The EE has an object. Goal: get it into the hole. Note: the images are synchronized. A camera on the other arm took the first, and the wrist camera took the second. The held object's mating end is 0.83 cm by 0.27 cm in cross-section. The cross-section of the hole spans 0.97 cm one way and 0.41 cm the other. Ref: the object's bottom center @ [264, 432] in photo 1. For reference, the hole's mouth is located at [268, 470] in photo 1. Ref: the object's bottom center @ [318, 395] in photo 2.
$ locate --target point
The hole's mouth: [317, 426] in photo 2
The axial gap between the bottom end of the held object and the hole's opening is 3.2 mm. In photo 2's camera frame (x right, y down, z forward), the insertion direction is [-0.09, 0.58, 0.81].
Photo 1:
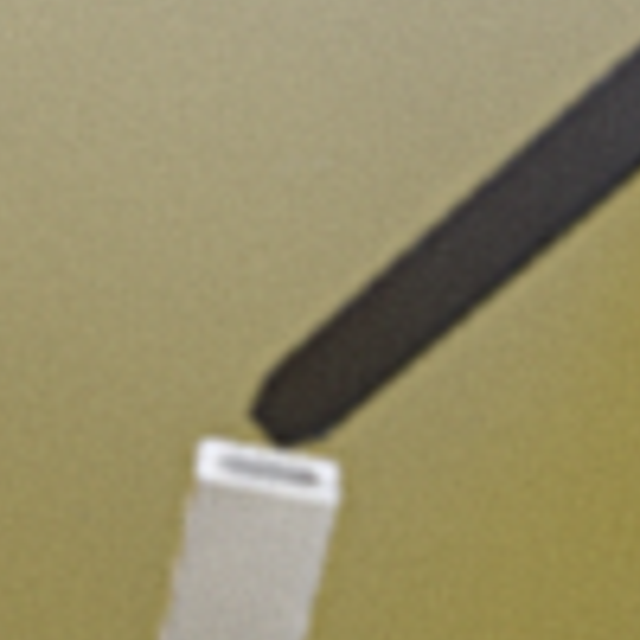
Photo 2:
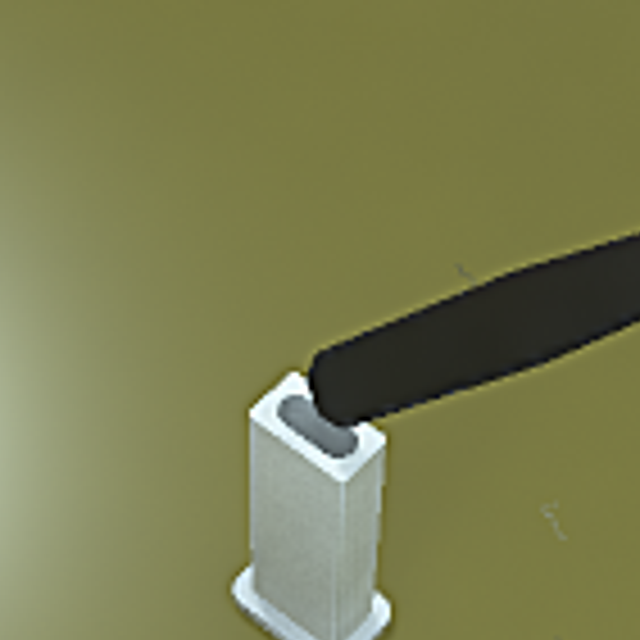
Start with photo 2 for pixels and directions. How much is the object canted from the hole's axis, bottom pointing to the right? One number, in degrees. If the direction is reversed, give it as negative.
-23
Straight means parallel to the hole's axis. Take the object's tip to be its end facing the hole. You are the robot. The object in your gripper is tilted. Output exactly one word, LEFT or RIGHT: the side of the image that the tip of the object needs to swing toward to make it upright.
RIGHT
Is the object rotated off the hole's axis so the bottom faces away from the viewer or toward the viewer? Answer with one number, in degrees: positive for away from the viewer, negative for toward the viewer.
24
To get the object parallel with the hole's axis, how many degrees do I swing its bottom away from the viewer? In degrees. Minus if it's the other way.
-24
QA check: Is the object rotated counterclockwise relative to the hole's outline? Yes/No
No
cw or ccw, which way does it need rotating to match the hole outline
ccw
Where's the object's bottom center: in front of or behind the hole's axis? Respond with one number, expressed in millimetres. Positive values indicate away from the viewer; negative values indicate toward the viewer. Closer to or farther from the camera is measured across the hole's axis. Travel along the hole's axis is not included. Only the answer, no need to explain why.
1.6
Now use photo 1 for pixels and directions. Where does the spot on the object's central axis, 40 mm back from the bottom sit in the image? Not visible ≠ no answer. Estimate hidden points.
[606, 136]
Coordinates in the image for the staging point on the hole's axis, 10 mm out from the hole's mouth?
[290, 374]
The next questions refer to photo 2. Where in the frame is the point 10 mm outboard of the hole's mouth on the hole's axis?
[319, 370]
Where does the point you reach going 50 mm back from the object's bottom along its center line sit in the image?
[561, 305]
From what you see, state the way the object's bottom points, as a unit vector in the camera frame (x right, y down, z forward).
[-0.47, 0.16, 0.87]
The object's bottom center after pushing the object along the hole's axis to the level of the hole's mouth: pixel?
[318, 413]
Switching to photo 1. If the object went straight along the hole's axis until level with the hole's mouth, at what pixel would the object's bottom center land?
[257, 461]
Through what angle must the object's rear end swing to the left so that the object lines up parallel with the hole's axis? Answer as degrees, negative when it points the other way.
33
